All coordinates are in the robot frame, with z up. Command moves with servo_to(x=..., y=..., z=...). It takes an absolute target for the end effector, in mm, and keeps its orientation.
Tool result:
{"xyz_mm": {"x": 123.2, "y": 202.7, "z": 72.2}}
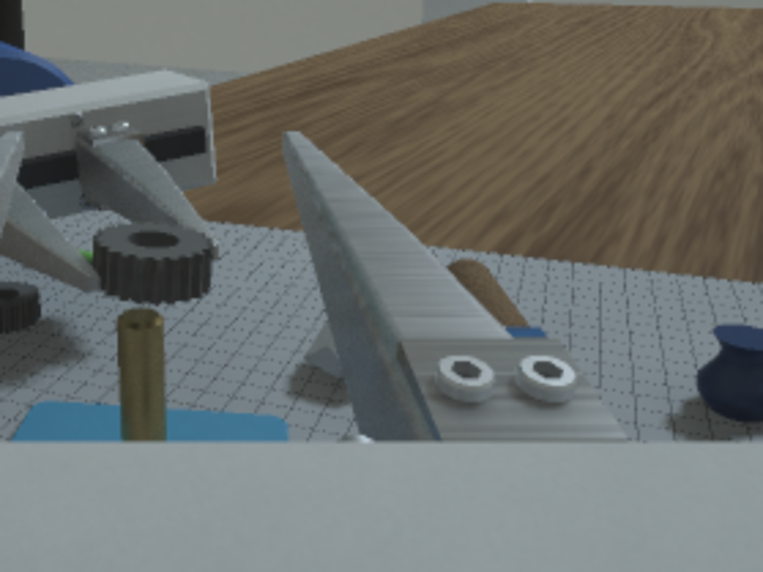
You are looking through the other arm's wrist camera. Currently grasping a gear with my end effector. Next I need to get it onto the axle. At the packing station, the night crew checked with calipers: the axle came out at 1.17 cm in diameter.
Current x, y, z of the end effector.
{"x": 123.2, "y": 202.7, "z": 72.2}
